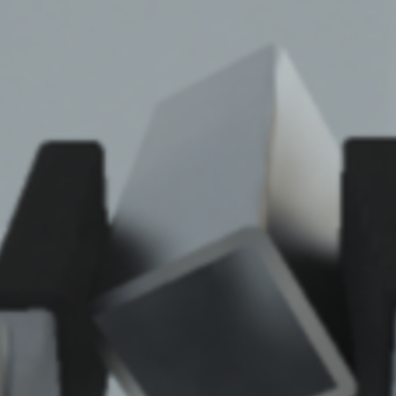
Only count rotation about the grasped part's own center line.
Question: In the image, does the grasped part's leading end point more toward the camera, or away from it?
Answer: Away
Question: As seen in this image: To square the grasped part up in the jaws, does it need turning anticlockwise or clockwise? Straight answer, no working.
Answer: Clockwise
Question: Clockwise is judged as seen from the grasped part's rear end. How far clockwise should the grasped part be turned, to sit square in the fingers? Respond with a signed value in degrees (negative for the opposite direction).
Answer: +29
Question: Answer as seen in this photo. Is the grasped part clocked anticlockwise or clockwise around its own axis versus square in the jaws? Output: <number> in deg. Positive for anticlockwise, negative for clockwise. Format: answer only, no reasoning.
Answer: +29
